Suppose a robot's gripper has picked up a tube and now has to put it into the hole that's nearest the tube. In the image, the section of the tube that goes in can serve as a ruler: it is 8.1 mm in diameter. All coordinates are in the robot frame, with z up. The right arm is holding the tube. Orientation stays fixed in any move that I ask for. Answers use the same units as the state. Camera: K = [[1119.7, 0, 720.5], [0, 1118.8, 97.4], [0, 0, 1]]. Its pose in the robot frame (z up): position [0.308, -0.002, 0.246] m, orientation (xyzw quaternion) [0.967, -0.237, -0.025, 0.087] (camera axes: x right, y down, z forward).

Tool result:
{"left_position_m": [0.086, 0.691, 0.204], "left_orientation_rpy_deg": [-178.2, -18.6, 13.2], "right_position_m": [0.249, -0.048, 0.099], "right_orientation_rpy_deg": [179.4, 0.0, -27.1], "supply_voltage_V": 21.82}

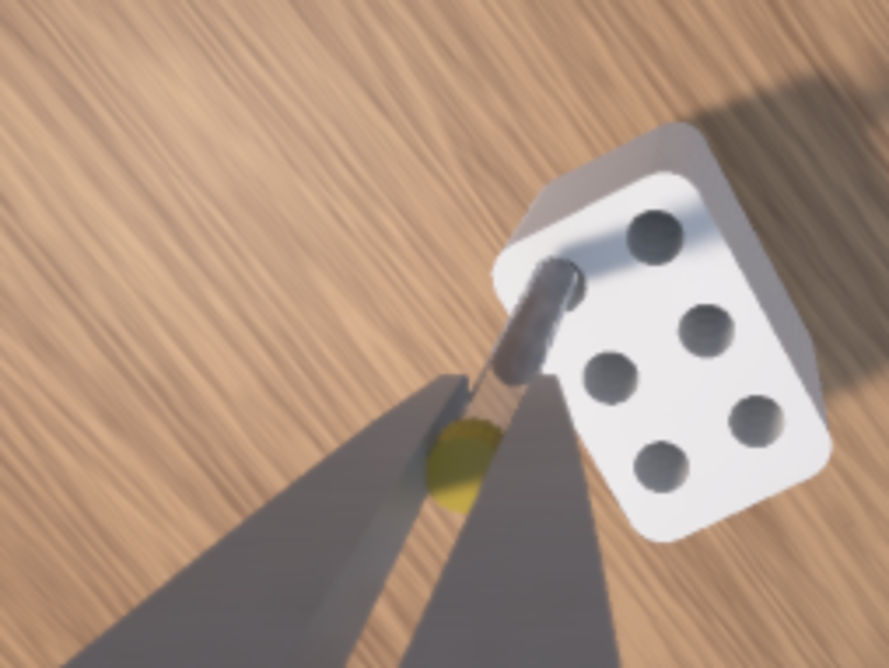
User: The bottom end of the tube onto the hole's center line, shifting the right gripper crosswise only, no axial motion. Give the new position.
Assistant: [0.247, -0.051, 0.099]
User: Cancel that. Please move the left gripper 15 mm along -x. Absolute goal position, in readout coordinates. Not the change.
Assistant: [0.071, 0.691, 0.204]
